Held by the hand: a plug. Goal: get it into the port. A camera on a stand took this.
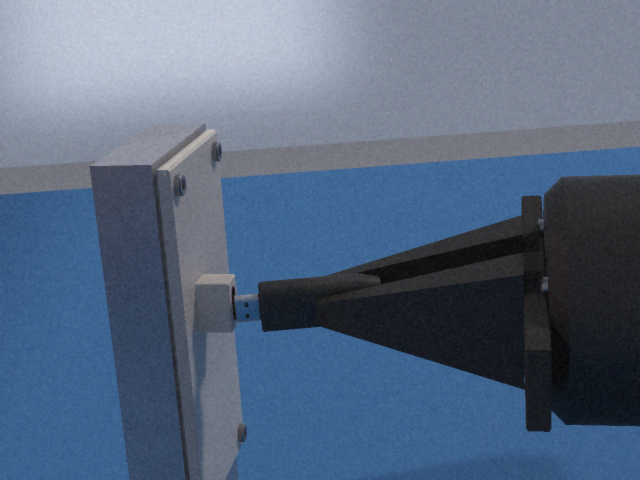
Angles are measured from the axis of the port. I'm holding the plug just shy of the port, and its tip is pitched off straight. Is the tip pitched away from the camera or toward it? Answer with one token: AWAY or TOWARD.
TOWARD
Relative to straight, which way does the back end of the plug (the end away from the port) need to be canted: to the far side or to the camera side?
Camera side
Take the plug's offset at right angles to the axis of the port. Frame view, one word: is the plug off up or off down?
down
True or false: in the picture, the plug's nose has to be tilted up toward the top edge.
True
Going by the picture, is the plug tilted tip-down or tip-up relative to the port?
tip-down
